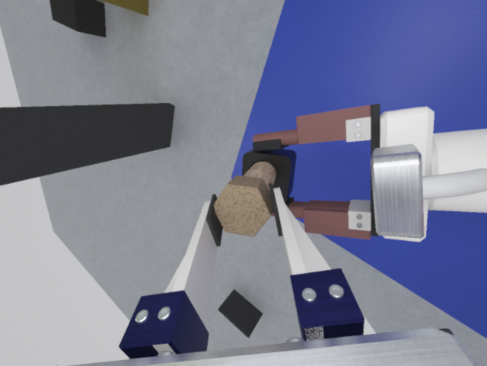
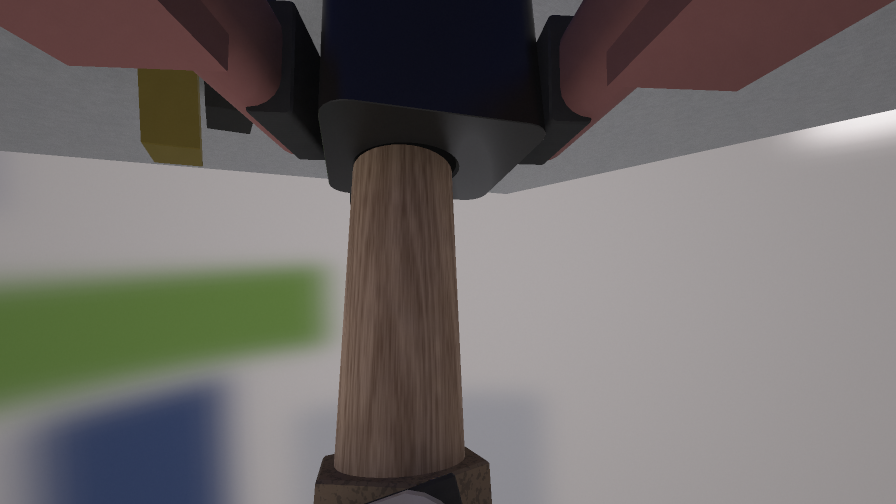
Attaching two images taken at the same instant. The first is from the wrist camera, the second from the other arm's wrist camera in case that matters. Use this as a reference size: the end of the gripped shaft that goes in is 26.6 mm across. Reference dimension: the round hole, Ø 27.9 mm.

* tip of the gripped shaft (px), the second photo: x=403, y=174
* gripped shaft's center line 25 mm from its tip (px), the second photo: x=402, y=262
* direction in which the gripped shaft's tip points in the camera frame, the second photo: [-0.04, -0.95, 0.32]
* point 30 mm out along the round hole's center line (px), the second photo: x=408, y=275
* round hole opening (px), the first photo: x=261, y=175
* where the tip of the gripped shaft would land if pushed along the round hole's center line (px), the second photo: x=403, y=166
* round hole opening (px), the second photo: x=406, y=169
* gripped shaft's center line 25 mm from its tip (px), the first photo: x=258, y=181
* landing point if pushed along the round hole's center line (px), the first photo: x=263, y=174
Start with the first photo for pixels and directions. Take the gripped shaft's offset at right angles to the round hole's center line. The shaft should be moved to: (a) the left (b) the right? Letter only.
a
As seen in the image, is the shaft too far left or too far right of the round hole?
Too far right
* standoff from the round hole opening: 2 mm
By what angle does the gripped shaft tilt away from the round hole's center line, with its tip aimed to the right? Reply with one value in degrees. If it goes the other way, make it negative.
-8
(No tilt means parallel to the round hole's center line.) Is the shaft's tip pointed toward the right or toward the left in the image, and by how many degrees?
Toward the left, 8°
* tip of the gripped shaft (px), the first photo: x=262, y=174
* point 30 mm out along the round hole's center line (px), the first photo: x=251, y=184
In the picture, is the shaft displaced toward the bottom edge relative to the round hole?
No
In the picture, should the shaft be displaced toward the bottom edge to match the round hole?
Yes
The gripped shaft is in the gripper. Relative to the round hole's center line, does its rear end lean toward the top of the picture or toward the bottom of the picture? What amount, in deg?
2° up
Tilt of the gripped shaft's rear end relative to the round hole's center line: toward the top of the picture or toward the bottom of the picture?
up
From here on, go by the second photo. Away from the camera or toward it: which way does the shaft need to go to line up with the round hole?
away
